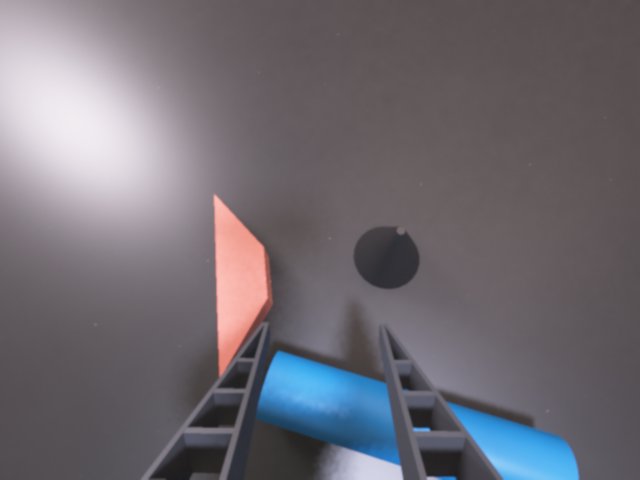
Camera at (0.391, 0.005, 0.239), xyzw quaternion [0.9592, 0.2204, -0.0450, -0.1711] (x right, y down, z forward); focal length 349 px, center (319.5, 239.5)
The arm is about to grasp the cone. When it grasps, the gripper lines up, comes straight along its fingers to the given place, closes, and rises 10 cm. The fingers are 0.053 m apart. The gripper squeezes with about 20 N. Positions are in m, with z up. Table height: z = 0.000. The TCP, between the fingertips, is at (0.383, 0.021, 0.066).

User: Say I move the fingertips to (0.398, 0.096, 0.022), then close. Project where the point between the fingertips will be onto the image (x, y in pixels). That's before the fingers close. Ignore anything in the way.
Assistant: (393, 243)

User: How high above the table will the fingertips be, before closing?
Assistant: 0.022 m

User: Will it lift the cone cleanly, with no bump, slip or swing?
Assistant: Yes

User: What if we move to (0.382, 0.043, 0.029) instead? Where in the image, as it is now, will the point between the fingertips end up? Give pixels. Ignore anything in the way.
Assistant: (338, 303)

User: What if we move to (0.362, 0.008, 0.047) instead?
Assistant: (278, 339)
